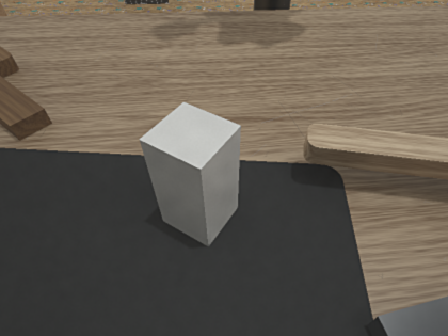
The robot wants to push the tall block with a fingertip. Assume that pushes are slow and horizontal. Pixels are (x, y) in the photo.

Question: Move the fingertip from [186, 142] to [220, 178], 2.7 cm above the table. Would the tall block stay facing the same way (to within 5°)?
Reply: No.
